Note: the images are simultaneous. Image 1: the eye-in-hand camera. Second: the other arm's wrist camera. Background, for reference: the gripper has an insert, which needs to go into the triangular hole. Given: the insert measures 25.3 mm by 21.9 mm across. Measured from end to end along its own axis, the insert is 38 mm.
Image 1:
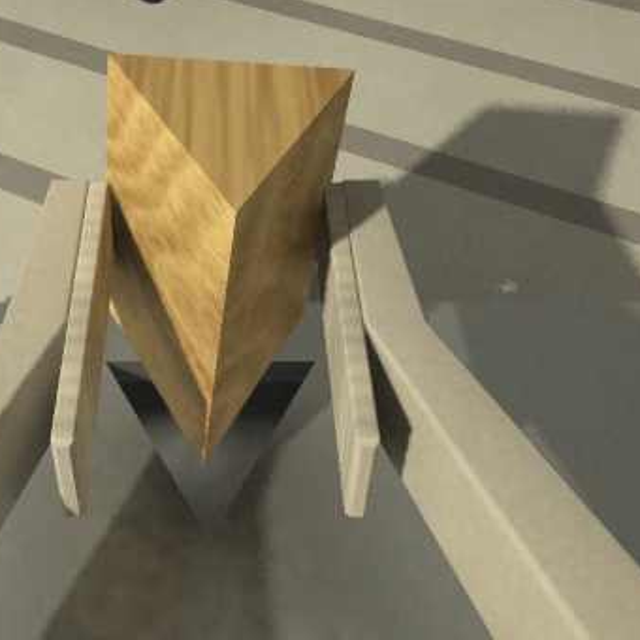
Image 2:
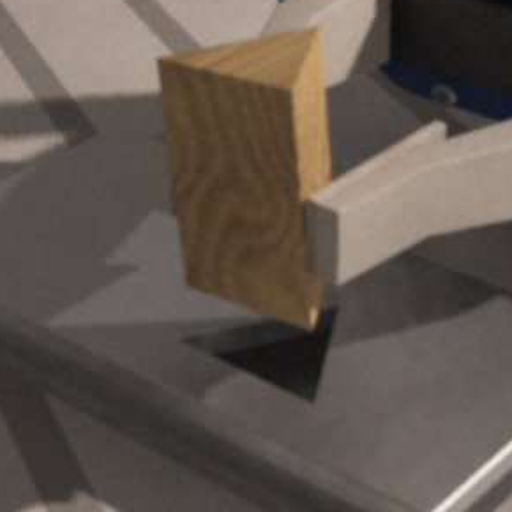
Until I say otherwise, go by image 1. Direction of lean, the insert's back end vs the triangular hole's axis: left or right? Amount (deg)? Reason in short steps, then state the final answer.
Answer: Bottom at (204, 353)
30 mm back along its center line: (226, 164)
If it were straight, that would be at (202, 165)
The difference has a component of 24.3 px right
At about 9.97 px/mm, that's 24.3 / 9.97 = 2.4 mm
Its back end leans asin(2.4 / 30) = 5° that way, so its bottom points left
So: Right, 5°
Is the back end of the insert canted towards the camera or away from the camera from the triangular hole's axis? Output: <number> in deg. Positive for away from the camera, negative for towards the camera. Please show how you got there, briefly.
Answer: If it were straight, the insert would be seen about 37° from end-on
It's seen about 38° from end-on
Its back end leans 38 - 37 = 1° away from the camera, so its bottom points towards the camera
So: 1
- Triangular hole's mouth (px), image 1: (209, 414)
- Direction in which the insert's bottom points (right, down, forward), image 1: [-0.08, 0.80, 0.60]
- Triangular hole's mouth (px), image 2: (277, 348)
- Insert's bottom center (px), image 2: (277, 287)
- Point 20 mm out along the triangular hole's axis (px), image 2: (275, 239)
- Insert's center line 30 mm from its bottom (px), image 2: (260, 106)
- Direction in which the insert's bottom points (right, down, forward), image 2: [0.07, 0.85, 0.52]
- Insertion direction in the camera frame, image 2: [0.00, 0.83, 0.56]
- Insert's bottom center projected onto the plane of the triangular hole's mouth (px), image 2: (278, 350)
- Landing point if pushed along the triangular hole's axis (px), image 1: (205, 412)
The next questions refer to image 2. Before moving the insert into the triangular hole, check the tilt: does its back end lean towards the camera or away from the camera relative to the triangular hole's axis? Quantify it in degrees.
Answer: Away, 3°
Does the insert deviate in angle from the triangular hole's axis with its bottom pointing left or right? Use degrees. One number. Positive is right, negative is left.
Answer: 4
